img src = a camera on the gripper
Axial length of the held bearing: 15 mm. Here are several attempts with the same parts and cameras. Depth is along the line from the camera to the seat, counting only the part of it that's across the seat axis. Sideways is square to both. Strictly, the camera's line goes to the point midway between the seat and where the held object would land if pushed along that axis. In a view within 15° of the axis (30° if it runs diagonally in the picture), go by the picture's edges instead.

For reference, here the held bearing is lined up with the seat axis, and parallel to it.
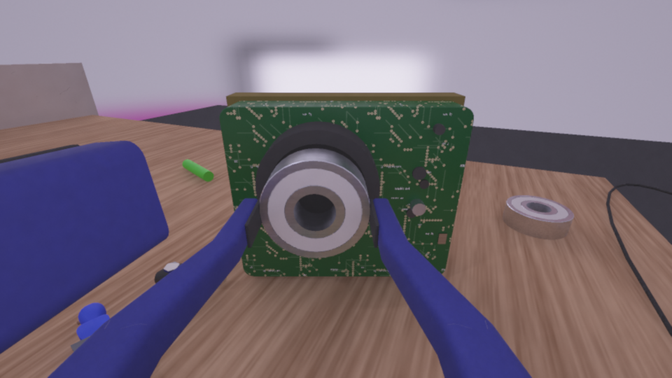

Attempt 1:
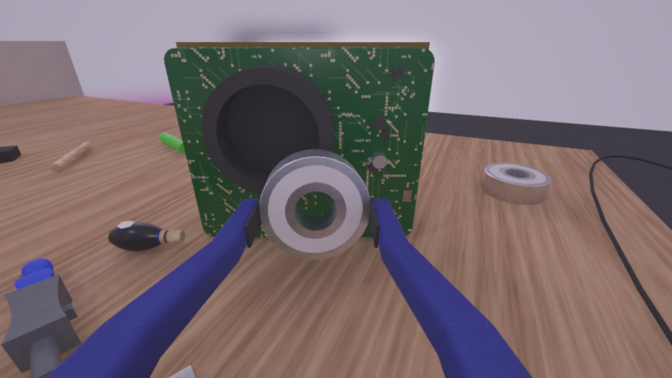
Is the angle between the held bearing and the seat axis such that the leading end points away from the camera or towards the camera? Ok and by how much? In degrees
Away, 9.6°
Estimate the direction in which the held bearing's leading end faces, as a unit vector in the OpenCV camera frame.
[-0.10, -0.31, 0.95]

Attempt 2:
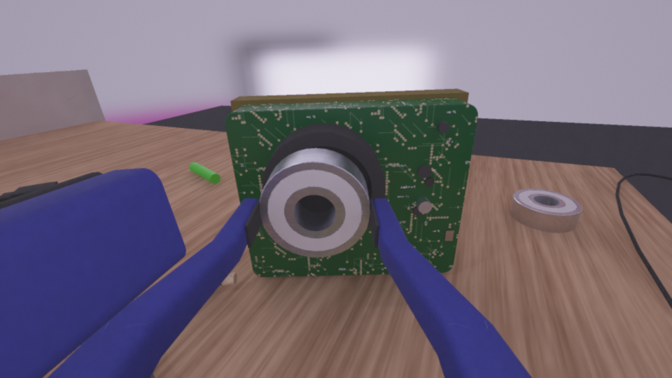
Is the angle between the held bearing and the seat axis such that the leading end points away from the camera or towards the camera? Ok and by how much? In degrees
Towards, 1.4°
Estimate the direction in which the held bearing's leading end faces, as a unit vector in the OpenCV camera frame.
[0.01, -0.45, 0.90]

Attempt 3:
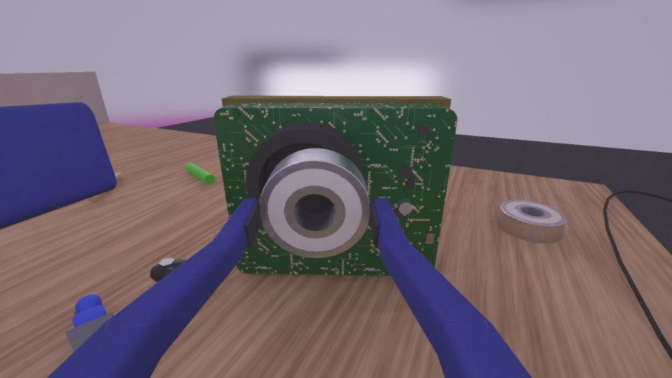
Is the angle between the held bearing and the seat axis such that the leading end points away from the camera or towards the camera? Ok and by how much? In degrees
Towards, 1.3°
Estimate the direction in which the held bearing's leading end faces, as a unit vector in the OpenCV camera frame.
[0.00, -0.41, 0.91]

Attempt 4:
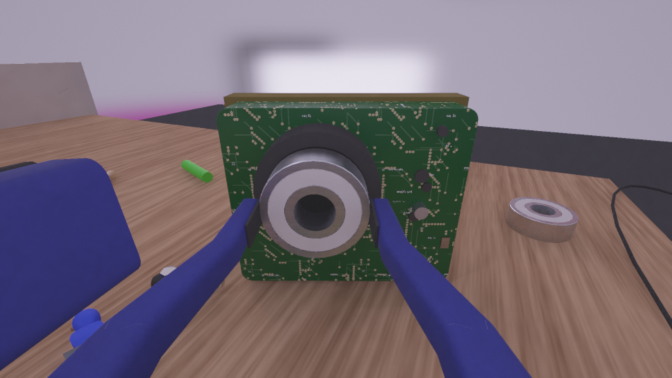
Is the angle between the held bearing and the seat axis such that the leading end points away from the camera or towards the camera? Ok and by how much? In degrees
Towards, 0.3°
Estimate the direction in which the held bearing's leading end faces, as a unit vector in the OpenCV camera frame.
[0.01, -0.42, 0.91]

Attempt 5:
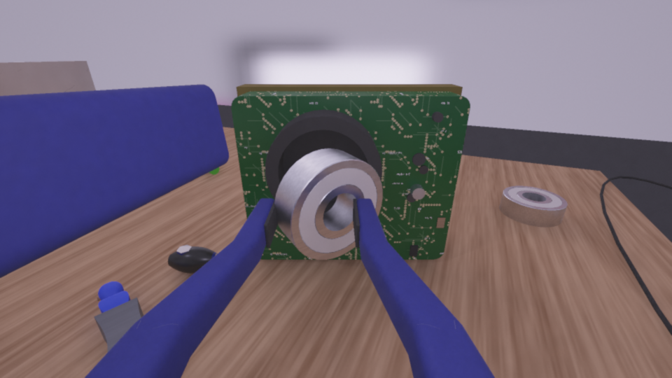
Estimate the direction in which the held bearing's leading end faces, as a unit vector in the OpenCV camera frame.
[-0.55, -0.38, 0.74]

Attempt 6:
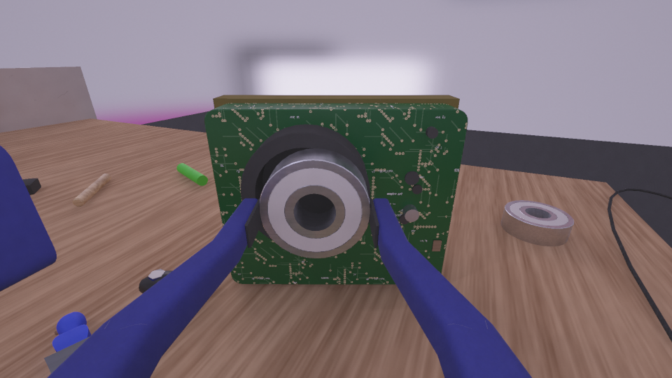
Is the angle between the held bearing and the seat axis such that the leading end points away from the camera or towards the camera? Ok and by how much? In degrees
0.0°
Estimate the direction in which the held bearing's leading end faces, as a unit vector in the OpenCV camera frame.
[0.00, -0.40, 0.92]
